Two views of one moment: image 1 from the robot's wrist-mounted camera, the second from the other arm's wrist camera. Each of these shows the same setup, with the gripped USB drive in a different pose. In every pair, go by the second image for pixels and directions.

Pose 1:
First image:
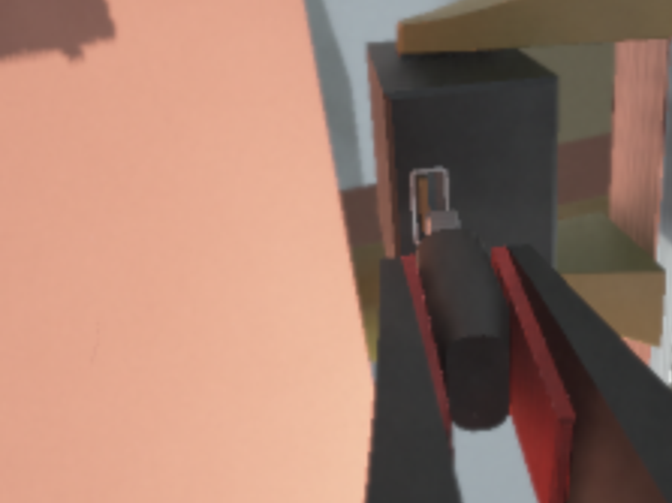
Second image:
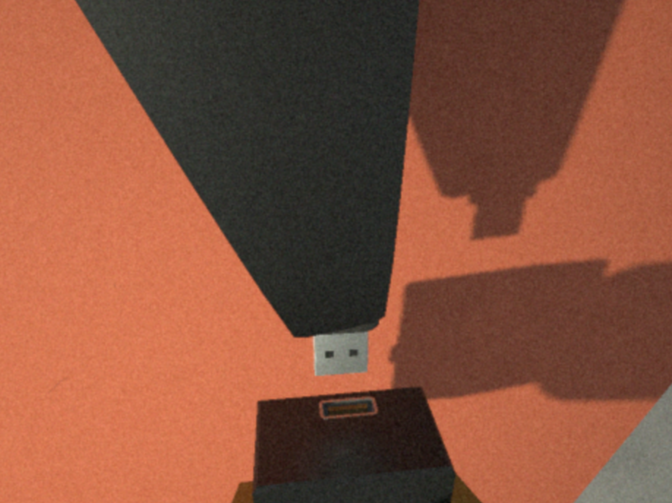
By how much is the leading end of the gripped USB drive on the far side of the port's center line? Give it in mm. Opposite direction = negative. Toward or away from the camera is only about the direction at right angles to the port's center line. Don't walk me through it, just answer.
-0.2
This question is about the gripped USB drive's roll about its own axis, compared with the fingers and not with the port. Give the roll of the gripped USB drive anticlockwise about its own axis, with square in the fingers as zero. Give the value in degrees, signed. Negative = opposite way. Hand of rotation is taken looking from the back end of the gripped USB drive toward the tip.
0
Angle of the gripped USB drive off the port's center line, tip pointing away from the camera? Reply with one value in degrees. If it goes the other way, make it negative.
-3
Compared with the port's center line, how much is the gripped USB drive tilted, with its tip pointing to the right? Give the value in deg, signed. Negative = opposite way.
0
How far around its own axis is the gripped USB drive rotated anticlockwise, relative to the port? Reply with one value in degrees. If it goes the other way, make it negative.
0
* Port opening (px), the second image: (348, 407)
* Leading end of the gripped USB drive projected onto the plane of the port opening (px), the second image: (341, 408)

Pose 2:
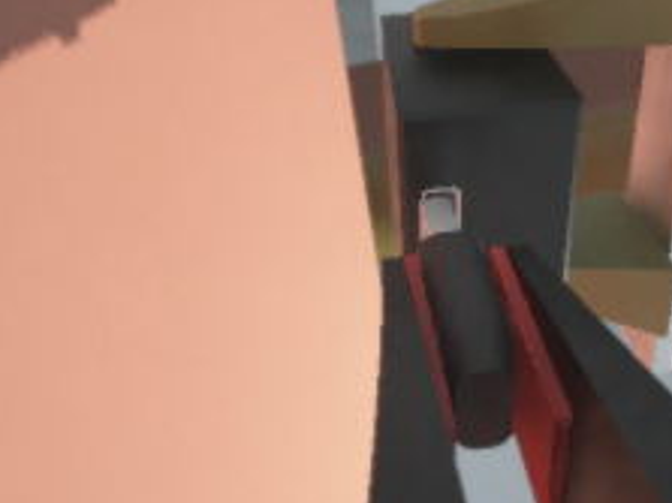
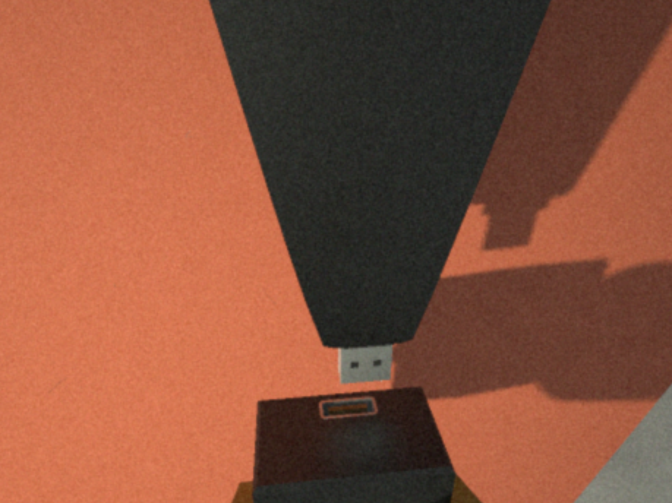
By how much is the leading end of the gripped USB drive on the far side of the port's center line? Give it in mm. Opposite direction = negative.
2.5
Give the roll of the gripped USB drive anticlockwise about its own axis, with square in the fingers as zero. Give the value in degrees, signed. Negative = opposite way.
0
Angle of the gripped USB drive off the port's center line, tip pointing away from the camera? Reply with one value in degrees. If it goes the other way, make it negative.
2
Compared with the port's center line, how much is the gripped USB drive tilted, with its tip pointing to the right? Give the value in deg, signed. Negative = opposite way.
0
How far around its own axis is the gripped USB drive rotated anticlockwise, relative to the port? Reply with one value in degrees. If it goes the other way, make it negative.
0
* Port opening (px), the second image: (348, 407)
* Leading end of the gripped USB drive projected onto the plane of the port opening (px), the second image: (363, 400)

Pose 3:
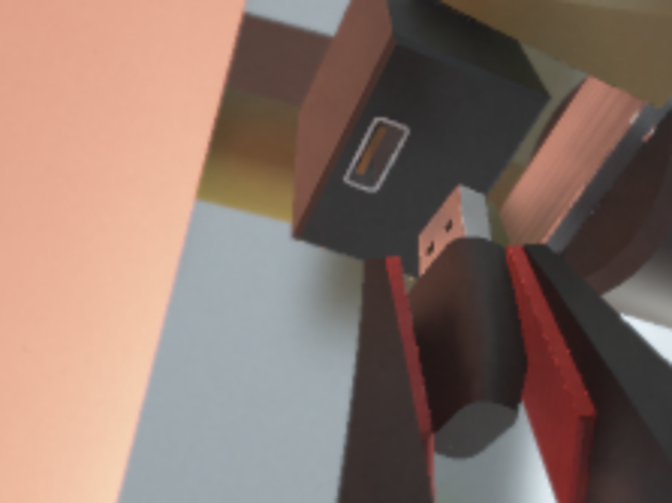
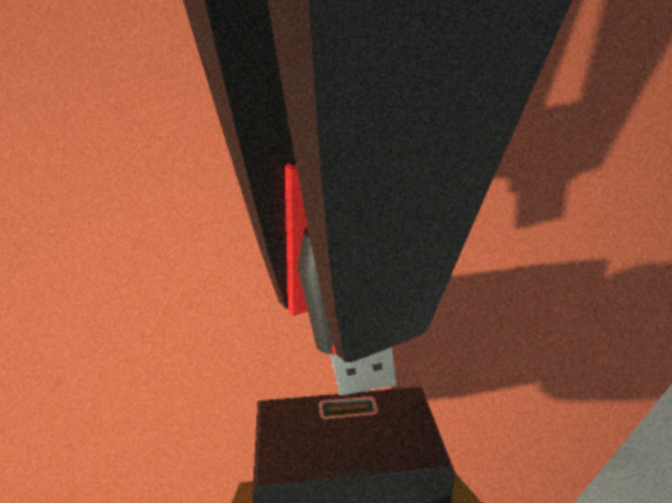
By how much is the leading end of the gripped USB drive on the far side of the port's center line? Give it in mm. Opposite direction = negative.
-9.5
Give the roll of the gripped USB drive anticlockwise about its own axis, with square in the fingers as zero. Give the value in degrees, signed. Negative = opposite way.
-29
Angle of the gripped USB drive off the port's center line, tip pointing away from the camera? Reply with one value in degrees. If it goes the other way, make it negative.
1
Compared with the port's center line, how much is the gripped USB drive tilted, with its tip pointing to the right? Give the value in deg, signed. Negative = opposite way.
8
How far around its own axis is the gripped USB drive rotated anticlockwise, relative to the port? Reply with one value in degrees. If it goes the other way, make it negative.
-2
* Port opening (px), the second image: (348, 407)
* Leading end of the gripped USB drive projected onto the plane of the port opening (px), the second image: (365, 436)

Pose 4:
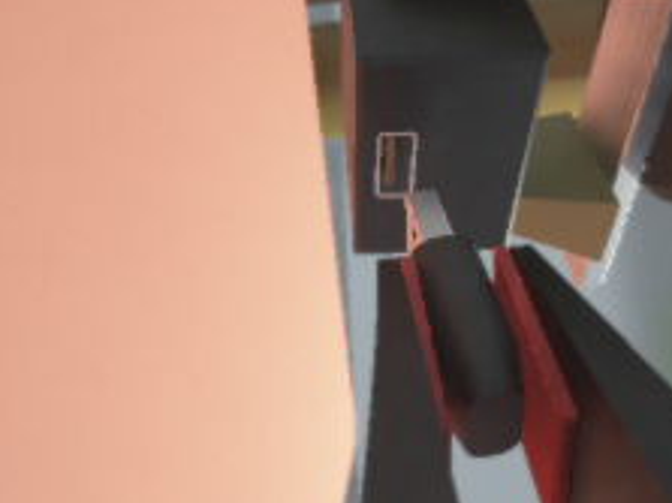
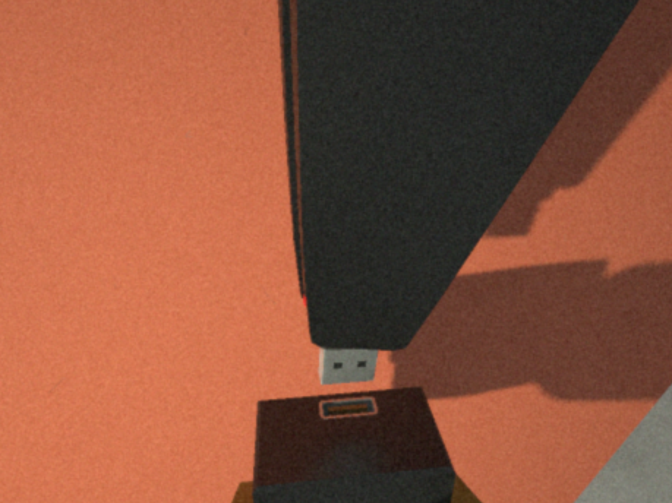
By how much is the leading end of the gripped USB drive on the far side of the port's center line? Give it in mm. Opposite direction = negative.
-2.7
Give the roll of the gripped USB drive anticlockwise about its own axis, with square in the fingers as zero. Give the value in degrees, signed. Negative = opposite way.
0
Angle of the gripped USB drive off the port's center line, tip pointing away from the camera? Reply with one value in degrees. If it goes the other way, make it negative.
5
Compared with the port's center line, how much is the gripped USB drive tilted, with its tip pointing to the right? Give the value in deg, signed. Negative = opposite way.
-5
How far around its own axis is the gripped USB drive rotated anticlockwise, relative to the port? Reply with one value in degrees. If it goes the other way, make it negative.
4
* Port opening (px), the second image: (348, 407)
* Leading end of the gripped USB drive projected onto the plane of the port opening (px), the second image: (346, 415)
